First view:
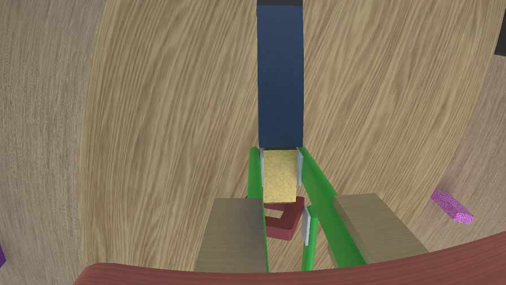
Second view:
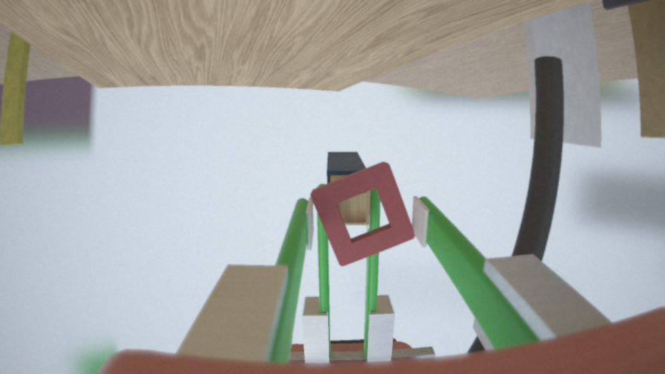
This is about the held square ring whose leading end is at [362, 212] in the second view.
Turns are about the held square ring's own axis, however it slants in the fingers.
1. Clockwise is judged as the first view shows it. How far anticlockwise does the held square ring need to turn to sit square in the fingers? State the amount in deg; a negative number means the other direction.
21
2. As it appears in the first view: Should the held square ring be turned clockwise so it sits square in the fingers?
no
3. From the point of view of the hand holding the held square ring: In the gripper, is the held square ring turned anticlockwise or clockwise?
anticlockwise
